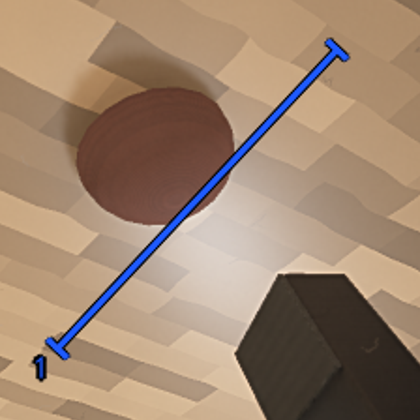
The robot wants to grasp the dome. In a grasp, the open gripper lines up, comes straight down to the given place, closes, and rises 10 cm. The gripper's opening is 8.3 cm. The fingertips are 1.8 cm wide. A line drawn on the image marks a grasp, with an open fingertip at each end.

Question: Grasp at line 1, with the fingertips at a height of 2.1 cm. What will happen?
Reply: The fingers miss it, and close on air.
